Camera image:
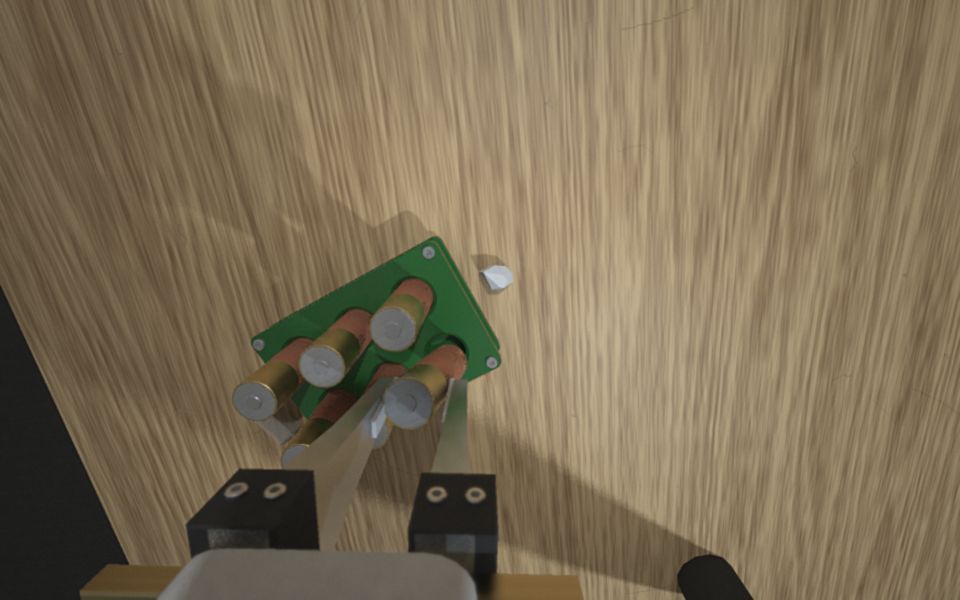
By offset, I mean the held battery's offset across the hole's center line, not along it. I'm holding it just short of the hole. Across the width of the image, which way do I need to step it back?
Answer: To the left.
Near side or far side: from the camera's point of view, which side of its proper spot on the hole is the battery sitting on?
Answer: Far side
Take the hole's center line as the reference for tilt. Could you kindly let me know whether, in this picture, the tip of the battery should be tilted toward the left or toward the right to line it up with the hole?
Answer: The tip should be tilted toward the left.
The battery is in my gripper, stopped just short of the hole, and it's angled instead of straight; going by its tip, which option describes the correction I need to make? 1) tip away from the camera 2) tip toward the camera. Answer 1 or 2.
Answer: 2
